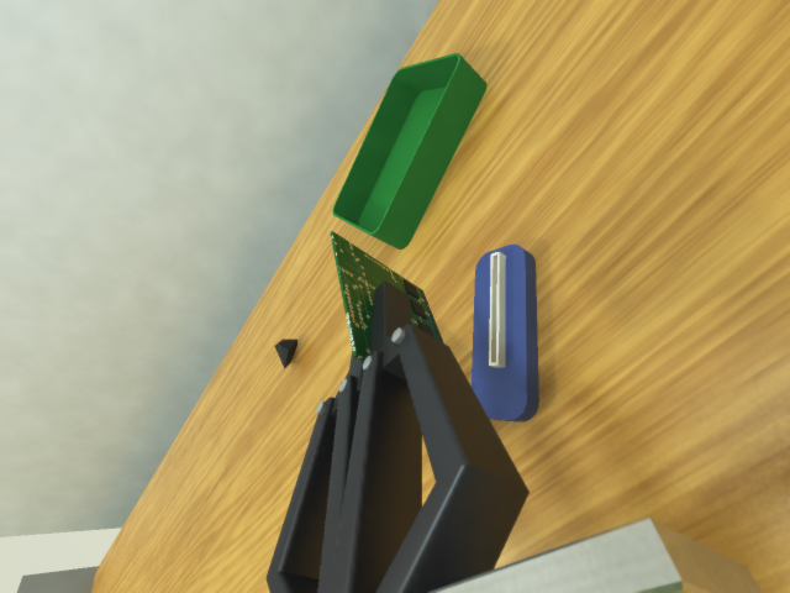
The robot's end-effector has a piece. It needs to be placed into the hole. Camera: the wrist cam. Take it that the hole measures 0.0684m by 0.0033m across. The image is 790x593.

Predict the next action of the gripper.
Swing the piece's rear end 7 degrees toward the bottom of the picture and 5 degrees away from the viewer, pivoting on its leading end. Turn it 30 degrees clockwise, as seen from its rear end. Shift the piece 27 mm toward the top of the picture and 11 mm away from the viewer. Then guide it straight in.
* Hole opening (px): x=494, y=306
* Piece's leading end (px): x=440, y=337
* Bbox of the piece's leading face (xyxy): [421, 292, 464, 395]
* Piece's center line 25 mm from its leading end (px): x=409, y=321
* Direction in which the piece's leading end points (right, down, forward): [0.65, 0.37, 0.66]
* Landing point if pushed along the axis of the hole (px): x=490, y=354
